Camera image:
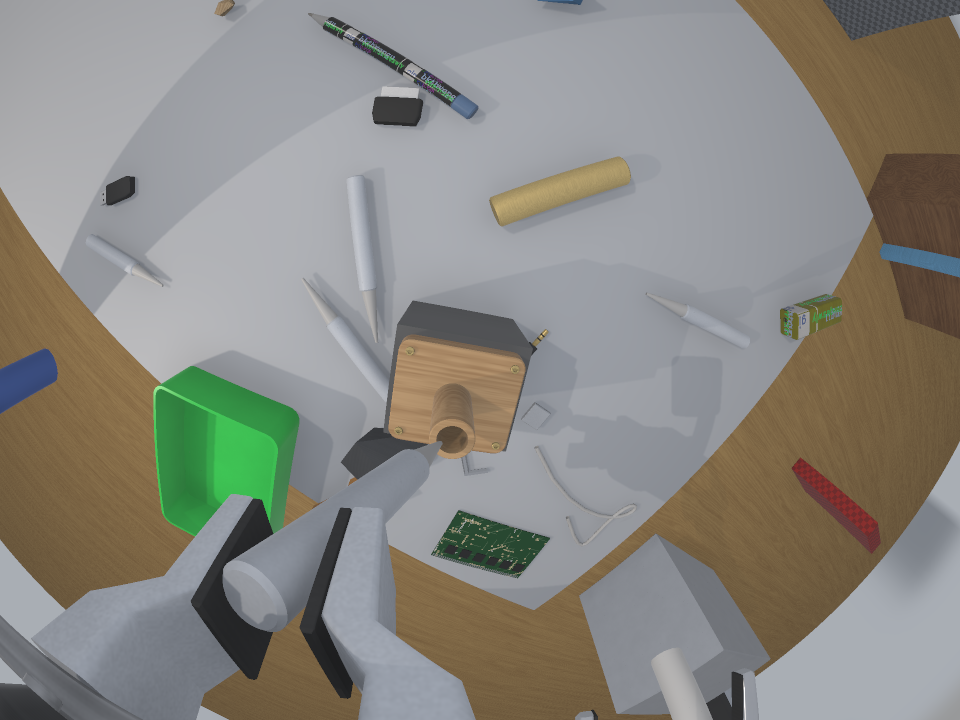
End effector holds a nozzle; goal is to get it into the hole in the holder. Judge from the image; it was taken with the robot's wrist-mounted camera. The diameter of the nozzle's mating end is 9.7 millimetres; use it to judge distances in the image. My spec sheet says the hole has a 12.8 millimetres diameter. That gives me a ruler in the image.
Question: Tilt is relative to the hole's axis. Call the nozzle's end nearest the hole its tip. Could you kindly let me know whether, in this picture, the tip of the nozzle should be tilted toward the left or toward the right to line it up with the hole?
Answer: The tip should be tilted toward the left.
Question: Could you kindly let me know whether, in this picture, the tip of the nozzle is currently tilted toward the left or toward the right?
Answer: The tip is tilted toward the right.
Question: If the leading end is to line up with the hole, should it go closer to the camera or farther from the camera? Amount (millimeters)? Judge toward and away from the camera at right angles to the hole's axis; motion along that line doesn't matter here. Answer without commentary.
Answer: farther, 0.3 mm
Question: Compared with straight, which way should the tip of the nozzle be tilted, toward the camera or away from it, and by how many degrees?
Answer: Toward the camera, 18°
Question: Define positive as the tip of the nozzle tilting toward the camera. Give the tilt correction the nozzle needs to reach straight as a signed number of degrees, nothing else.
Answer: 18
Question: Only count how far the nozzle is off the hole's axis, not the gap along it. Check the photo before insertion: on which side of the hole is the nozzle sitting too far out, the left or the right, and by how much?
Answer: The left, 4.8 mm
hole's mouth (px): (452, 440)
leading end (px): (440, 443)
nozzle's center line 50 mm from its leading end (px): (395, 481)
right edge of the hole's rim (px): (468, 440)
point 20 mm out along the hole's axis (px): (452, 468)
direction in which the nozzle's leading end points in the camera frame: [0.14, -0.01, 0.99]
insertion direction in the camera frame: [-0.06, -0.32, 0.94]
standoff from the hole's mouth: 3.3 mm
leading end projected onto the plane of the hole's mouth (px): (440, 439)
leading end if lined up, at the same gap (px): (452, 444)
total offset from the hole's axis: 4.8 mm
